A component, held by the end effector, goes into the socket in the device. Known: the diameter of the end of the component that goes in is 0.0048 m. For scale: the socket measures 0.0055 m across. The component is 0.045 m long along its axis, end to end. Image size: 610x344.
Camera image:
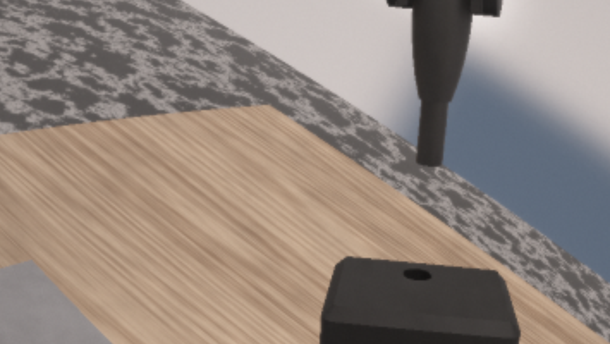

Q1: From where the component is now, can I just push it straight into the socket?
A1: Yes. It's lined up and straight, so guide it straight in.
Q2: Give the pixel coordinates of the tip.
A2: [429, 163]
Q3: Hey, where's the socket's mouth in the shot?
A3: [417, 274]
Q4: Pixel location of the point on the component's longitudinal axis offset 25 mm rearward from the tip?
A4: [441, 22]
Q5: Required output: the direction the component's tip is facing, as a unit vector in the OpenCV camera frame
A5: [-0.06, 0.92, 0.40]
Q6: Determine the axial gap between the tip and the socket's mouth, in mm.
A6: 21.5 mm
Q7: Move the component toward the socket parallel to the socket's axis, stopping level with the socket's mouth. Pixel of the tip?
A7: [417, 274]
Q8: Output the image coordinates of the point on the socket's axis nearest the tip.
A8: [429, 163]
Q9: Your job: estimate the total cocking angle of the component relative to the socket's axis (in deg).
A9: 0 degrees
